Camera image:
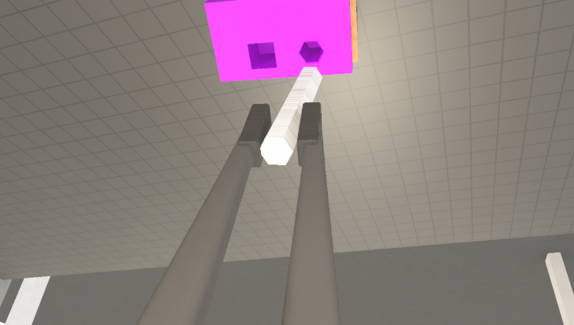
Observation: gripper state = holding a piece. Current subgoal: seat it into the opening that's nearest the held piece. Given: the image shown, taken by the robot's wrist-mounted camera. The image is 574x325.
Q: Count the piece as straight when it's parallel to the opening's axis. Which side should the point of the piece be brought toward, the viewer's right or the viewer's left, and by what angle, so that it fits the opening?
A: The viewer's left, 5°
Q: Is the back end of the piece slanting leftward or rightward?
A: It slants leftward.
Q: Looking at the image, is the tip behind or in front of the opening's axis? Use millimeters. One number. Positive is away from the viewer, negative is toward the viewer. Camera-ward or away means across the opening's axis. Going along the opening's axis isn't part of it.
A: 5.0
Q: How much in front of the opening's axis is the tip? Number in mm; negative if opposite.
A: -5.0
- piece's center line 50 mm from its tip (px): (286, 127)
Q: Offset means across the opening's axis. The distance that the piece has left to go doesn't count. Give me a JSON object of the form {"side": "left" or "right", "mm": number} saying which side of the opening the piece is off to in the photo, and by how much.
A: {"side": "right", "mm": 2.0}
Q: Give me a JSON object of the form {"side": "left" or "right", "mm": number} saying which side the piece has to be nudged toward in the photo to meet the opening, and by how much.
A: {"side": "left", "mm": 2.0}
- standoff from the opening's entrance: 16.4 mm
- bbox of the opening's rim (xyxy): [299, 41, 322, 62]
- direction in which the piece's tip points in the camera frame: [0.17, -0.47, 0.87]
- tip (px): (310, 77)
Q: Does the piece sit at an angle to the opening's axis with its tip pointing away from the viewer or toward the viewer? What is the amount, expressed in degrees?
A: away, 2°
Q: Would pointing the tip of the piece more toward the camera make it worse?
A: No
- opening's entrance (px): (311, 52)
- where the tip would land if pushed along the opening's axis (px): (313, 63)
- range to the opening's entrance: 20.3 cm
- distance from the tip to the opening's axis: 5.4 mm
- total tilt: 5°
